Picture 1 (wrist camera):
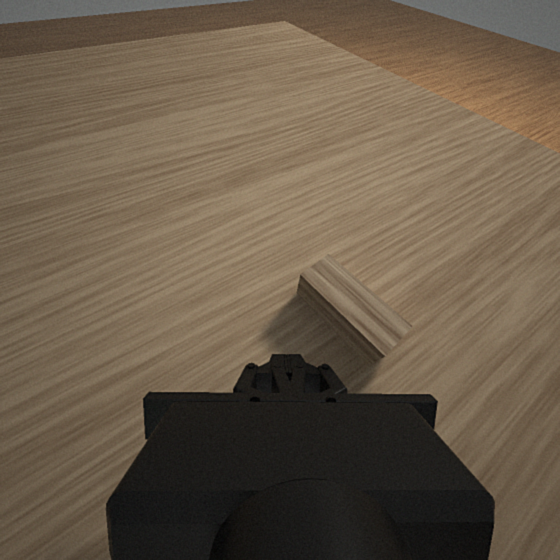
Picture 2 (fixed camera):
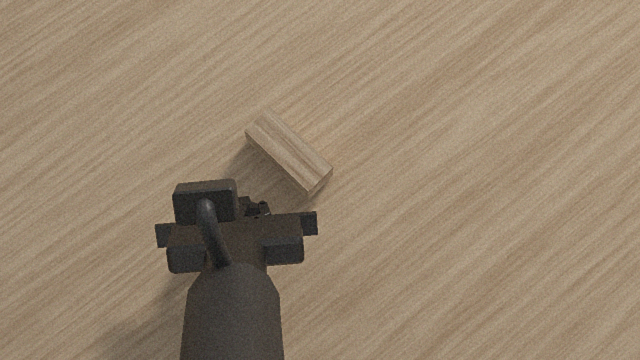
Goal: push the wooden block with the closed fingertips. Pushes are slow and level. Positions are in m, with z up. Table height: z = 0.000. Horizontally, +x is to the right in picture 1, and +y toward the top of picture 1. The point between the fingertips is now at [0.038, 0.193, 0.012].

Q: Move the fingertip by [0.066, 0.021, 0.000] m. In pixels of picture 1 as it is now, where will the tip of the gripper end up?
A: [375, 333]

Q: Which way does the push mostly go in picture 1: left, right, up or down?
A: right

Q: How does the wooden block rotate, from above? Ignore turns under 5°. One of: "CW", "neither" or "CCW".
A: CCW

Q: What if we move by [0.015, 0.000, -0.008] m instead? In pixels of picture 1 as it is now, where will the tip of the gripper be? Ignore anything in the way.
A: [307, 364]

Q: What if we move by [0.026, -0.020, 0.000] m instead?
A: [326, 394]
